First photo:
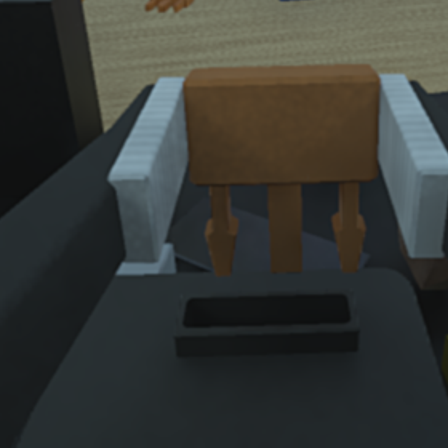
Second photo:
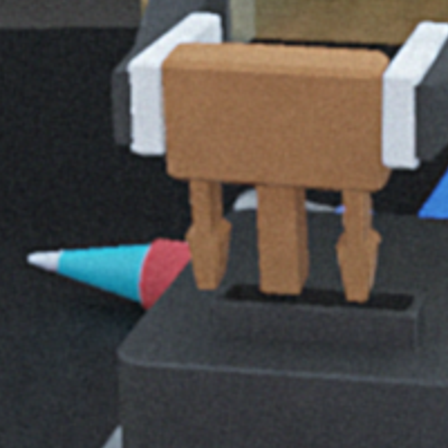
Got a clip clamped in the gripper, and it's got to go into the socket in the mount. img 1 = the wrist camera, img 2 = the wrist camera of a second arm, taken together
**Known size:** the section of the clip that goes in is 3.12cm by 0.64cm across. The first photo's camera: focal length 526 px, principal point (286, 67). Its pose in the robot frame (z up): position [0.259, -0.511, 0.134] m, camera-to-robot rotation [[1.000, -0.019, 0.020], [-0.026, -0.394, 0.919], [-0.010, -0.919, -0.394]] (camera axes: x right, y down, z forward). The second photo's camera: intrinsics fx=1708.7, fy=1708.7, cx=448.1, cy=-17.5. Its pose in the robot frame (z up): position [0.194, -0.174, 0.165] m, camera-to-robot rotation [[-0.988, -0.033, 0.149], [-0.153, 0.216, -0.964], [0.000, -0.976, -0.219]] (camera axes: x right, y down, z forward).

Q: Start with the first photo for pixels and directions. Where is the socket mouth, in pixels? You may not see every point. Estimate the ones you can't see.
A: (267, 310)
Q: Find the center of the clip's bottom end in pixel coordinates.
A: (286, 264)
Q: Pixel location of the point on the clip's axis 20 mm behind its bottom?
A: (284, 174)
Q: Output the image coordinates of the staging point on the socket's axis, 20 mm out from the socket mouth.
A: (264, 227)
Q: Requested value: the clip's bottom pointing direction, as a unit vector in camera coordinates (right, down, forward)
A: [0.02, 0.96, 0.27]
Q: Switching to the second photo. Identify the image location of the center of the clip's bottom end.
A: (285, 284)
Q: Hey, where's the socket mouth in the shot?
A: (319, 297)
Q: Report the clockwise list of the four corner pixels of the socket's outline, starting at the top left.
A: (232, 283), (416, 294), (409, 311), (220, 299)
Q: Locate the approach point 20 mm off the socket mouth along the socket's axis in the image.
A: (317, 184)
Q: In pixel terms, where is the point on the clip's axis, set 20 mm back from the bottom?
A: (279, 174)
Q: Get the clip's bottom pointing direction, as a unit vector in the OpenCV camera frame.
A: [0.01, 0.94, 0.34]
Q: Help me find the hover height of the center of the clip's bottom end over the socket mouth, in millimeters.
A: 4.8
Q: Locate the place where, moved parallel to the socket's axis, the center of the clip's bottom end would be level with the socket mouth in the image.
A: (285, 312)
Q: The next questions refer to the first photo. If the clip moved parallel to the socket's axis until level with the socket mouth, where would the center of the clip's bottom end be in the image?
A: (286, 282)
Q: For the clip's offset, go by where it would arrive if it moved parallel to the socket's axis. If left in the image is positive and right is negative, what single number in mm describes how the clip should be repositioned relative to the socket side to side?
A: +4.0 mm
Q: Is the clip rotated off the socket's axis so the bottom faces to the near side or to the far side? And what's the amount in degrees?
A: 8° to the near side
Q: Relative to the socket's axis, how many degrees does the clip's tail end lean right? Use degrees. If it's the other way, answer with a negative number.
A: 0
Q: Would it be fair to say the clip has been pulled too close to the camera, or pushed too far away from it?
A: pushed
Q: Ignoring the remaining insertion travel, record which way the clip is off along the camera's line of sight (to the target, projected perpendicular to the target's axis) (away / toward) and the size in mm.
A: Away, 6.9 mm
